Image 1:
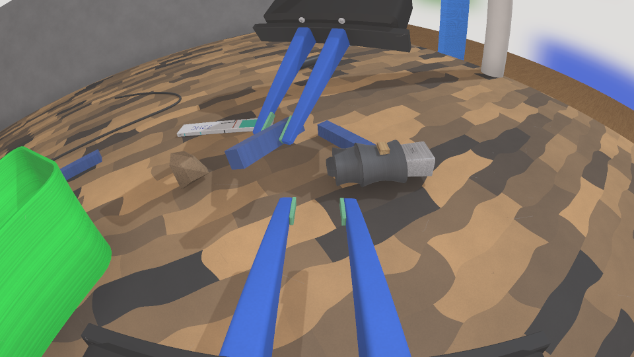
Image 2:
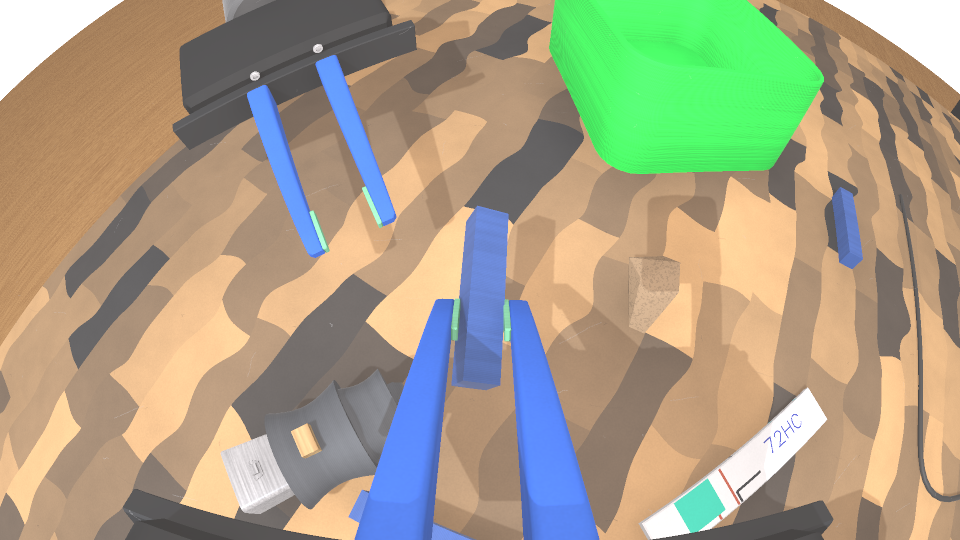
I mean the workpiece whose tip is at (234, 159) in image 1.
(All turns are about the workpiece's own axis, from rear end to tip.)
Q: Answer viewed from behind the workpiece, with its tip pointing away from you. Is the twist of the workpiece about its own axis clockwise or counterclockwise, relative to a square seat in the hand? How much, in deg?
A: clockwise, 20 degrees
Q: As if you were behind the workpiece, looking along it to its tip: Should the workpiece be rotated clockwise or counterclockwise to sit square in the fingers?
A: counterclockwise
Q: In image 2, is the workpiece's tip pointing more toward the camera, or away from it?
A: away
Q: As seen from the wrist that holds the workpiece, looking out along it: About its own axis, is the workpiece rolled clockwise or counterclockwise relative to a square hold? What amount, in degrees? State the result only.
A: clockwise, 20 degrees
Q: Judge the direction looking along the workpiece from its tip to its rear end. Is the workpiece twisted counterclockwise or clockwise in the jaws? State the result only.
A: counterclockwise
